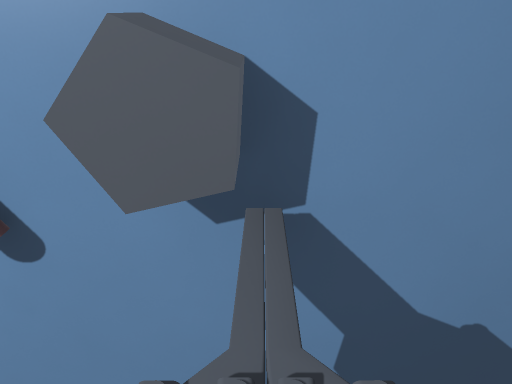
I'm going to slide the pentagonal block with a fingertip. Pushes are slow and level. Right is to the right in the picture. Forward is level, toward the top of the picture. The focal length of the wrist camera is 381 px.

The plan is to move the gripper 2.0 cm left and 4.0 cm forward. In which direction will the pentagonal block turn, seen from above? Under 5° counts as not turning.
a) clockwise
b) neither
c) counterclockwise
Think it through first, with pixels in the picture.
The push goes from [264, 236] to [195, 113].
In the picture, it goes mostly up.
The center of mass is at [163, 113].
The push's line passes right of the center of mass.
Pushing up, right of the center of mass, turns it counterclockwise.
Answer: c

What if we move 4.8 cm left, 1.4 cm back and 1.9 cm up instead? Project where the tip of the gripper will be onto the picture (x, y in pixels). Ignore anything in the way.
[100, 309]

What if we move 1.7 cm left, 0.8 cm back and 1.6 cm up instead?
[208, 288]

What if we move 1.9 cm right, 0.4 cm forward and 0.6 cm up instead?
[328, 234]
